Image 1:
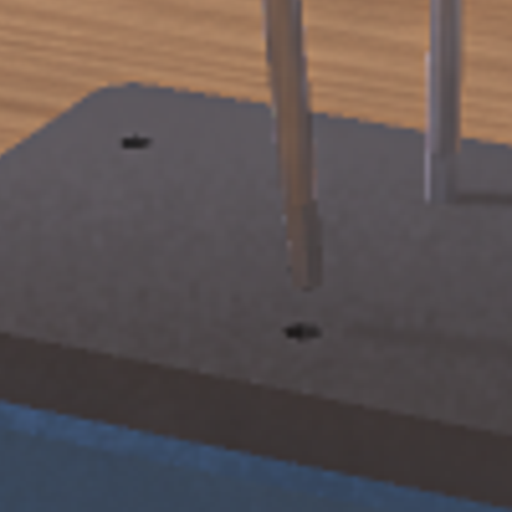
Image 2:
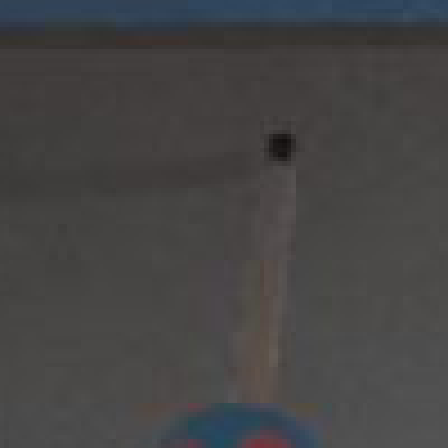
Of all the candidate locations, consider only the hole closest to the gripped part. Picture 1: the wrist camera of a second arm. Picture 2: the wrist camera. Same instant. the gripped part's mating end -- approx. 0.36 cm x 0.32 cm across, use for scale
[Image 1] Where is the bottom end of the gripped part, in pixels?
[307, 283]
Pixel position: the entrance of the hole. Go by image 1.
[303, 331]
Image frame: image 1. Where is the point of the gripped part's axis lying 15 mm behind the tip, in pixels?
[295, 150]
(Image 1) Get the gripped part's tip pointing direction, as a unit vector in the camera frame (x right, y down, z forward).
[0.04, 0.80, 0.60]
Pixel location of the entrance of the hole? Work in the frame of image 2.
[281, 147]
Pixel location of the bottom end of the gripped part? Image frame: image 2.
[280, 175]
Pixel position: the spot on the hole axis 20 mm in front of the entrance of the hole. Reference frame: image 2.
[272, 224]
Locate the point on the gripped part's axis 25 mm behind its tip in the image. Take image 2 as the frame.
[271, 242]
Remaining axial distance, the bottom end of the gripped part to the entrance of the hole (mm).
4.7 mm
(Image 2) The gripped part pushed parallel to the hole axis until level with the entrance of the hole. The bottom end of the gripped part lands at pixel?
[282, 158]
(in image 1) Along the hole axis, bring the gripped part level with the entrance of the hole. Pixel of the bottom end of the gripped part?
[308, 326]
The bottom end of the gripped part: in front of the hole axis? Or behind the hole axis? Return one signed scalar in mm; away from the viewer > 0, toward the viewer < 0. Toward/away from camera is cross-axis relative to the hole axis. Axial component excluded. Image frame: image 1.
1.3
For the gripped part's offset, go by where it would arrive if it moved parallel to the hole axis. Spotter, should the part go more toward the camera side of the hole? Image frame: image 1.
Yes
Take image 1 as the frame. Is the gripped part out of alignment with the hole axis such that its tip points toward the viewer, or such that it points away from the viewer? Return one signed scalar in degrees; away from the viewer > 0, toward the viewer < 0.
7.8
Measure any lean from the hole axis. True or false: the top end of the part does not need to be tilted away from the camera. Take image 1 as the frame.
False
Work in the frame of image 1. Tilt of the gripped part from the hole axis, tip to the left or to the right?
right
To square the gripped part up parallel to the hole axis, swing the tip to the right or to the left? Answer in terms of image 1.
left
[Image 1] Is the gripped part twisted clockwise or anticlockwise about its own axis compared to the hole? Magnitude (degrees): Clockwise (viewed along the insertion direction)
Can't tell exactly from this view: somewhere between 27.0 deg clockwise and 8.0 deg anticlockwise. I'd look again from closer, or from another side.
